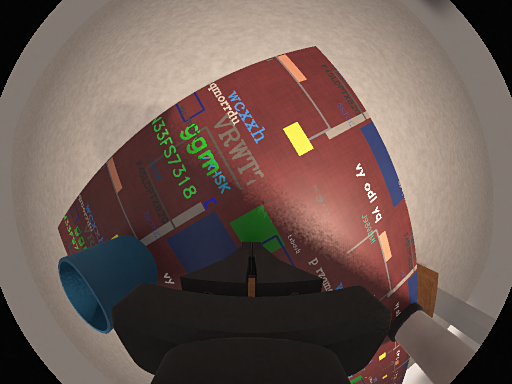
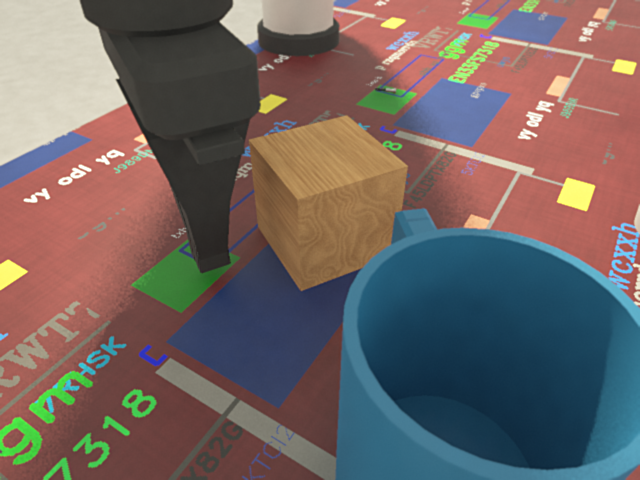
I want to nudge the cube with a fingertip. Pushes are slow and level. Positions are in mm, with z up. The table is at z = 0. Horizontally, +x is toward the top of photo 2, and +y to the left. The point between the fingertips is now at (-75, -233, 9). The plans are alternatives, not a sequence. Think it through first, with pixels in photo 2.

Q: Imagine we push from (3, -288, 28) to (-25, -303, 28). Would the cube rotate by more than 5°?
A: Center of mass: (324, 199)
Path: (313, 153) to (337, 177)
Looking along the push, its line passes 18 mm left of the center of mass.
Pushing on the left turns it clockwise.
Answer: Yes

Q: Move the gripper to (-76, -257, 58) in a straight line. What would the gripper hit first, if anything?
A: Path of the gripper's tip: (210, 258) to (246, 185)
Height above the table: 9 mm to 58 mm
Nothing is in the way.
Answer: Nothing

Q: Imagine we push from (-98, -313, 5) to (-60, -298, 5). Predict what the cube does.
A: Center of mass: (324, 199)
Path: (361, 295) to (331, 244)
The line of the push goes through the center of mass.
That leaves almost no lever to turn it.
Answer: It slides along with almost no turn.

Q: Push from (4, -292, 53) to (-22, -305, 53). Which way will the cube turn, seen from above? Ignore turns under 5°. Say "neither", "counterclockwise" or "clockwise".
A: Center of mass: (324, 199)
Path: (320, 116) to (343, 138)
Looking along the push, its line passes 22 mm left of the center of mass.
Pushing on the left turns it clockwise.
Answer: clockwise
